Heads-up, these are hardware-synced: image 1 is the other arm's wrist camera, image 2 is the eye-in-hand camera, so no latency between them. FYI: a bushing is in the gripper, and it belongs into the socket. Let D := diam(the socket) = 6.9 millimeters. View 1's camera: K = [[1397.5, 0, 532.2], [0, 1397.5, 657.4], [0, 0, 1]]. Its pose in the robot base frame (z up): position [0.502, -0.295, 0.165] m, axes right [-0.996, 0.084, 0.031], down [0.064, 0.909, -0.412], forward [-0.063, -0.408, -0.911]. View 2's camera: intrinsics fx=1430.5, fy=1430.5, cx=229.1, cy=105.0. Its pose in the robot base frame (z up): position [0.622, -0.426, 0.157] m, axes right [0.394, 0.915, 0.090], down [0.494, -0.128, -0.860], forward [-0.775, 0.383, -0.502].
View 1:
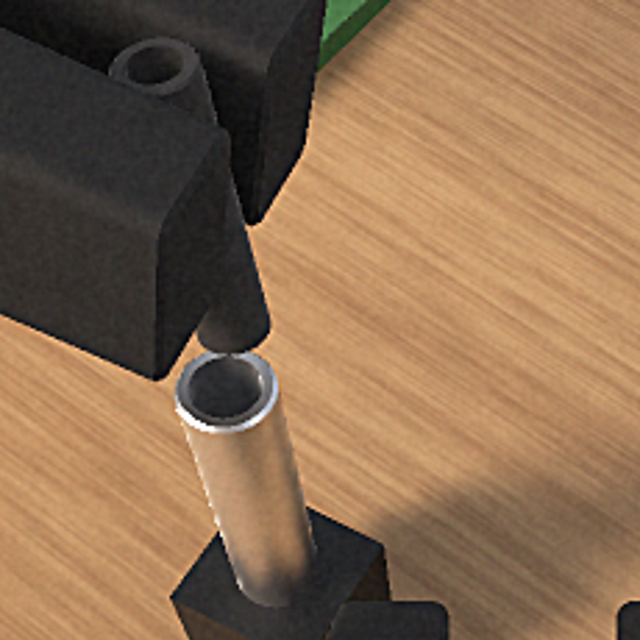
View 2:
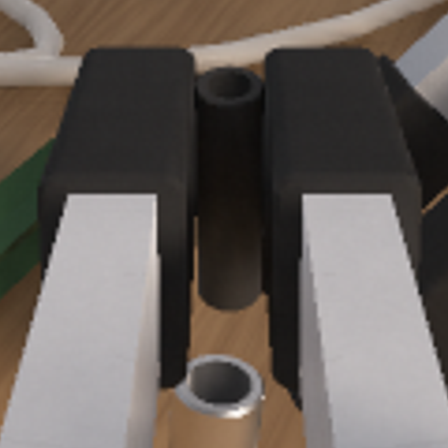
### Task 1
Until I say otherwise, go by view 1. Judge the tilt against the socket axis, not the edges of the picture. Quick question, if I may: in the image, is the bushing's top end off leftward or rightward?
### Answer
It is off 2° leftward.
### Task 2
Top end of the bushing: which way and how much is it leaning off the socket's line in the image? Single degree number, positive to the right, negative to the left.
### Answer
-2°
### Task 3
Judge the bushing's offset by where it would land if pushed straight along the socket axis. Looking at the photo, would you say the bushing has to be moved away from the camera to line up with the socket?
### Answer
Yes
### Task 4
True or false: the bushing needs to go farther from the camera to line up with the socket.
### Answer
True
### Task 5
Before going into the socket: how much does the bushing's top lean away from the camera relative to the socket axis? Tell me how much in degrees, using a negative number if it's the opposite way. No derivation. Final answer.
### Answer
7
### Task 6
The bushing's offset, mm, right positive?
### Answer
2 mm
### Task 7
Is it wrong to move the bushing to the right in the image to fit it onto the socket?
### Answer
Yes
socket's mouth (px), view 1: [225, 387]
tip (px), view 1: [233, 327]
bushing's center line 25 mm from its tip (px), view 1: [156, 73]
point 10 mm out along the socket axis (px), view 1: [205, 318]
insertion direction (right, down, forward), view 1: [-0.03, 0.41, 0.91]
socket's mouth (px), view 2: [219, 382]
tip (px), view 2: [229, 289]
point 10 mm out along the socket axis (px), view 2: [228, 307]
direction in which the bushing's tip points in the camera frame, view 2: [0.00, 0.81, 0.59]
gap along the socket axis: 10 mm
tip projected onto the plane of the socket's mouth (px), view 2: [221, 365]
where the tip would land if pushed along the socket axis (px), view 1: [251, 396]
